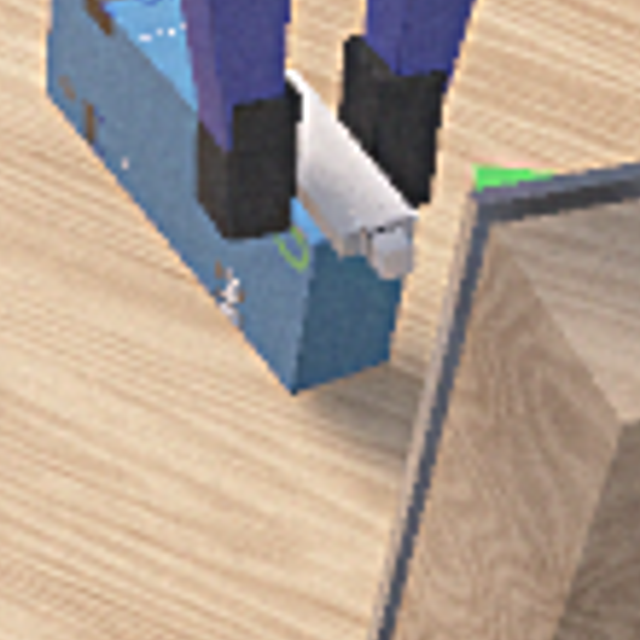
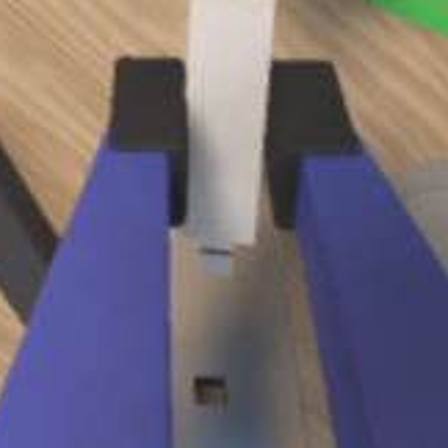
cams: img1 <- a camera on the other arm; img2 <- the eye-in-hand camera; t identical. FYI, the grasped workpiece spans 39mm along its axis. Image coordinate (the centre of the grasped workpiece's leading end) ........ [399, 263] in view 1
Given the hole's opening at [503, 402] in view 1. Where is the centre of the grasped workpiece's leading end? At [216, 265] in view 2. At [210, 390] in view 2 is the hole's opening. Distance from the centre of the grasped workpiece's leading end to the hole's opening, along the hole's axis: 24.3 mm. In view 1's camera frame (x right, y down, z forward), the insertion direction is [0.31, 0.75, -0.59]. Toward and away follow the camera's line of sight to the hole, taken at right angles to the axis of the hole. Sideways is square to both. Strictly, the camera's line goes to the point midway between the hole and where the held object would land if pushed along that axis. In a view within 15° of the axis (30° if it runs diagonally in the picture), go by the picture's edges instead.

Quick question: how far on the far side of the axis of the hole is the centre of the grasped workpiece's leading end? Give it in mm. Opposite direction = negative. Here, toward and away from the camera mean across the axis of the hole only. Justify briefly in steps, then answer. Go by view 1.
View 1: leading end at [399, 263], hole at [503, 402]
View 2: leading end at [216, 265], hole at [210, 390]
Let g be the gap along the axis, d the offset away from view 1's camera, and s the offset to the right in view 1
s ≈ -1.5 mm
In view 1 it looks 19.1 mm out along the axis: 0.81 g - 0.58 d = 19.1
In view 2 it looks 15.1 mm out along the axis: 0.56 g + 0.75 d - 0.34 s = 15.1
Solving: g = 24.4 mm, d = 1.2 mm
Final answer: 1.2

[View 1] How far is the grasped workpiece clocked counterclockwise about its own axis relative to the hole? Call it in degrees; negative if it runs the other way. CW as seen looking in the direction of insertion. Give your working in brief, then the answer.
Across its leading end, its midline runs from [383, 268] to [415, 258]
Matched to the hole, that would run from [383, 266] to [415, 259]
So it's rolled about 8° clockwise
Final answer: -8

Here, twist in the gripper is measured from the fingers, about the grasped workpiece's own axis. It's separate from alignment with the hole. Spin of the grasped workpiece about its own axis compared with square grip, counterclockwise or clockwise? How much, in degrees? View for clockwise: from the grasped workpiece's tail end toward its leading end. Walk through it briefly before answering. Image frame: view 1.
Across its leading end, its midline runs from [383, 268] to [415, 258]
Square in the fingers, that would run from [383, 266] to [415, 259]
So it's rolled about 8° clockwise
Final answer: 8° clockwise

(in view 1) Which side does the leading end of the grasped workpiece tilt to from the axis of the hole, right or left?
Right

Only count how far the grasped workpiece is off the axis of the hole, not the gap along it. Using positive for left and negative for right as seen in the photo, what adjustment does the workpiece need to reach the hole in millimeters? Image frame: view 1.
-1.5 mm

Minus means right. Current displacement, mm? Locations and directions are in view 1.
1.5 mm

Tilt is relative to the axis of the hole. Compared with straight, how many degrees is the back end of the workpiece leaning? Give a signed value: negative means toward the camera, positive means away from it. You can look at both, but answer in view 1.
+5°

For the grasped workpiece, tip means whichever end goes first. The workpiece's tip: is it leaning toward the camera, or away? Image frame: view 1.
toward
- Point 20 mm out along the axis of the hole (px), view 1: [423, 275]
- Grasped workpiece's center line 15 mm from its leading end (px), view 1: [342, 191]
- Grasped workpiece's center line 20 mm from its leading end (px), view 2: [224, 138]
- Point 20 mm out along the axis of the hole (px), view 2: [219, 298]
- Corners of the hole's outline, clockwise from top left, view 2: [193, 376], [225, 377], [226, 405], [194, 404]
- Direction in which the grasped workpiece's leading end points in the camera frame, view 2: [-0.01, 0.89, 0.45]
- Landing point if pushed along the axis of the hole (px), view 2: [205, 379]
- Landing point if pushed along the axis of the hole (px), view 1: [494, 415]
